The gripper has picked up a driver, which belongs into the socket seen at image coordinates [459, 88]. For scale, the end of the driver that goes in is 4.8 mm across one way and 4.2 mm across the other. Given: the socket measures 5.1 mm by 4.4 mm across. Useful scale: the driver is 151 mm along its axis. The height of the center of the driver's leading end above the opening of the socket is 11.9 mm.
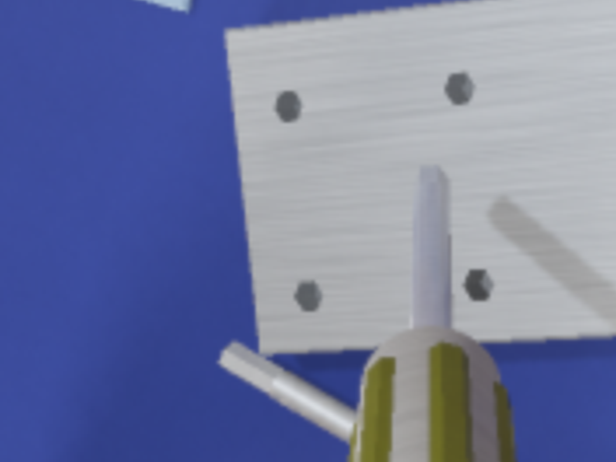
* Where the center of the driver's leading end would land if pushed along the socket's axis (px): (471, 176)

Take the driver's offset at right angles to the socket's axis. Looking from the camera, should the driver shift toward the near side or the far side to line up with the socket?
Far side

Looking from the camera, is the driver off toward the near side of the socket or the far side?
Near side
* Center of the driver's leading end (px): (431, 179)

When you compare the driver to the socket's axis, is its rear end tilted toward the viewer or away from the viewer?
Toward

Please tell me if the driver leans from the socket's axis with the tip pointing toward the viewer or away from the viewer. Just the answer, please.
Away

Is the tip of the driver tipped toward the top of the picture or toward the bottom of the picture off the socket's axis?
Up

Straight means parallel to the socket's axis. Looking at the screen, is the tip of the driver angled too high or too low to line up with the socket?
Too high

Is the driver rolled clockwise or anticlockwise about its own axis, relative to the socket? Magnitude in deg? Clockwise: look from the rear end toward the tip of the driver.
Unclear from this view: probably between 13° clockwise and 15° anticlockwise. I'd look again from closer, or from another side.
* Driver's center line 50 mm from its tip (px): (431, 290)
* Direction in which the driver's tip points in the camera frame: [-0.08, -0.37, 0.93]
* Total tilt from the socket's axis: 30°
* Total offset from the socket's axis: 12.4 mm
